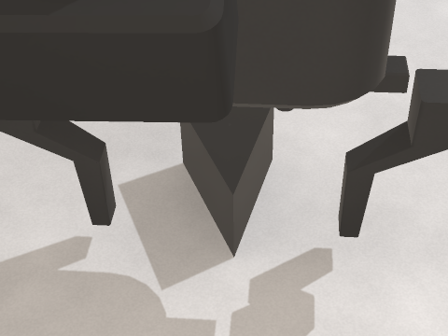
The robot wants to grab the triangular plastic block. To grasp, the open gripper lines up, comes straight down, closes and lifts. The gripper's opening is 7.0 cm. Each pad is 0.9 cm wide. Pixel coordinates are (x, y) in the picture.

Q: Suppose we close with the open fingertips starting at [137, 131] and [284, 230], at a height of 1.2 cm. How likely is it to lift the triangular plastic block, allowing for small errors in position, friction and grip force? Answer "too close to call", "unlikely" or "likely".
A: likely
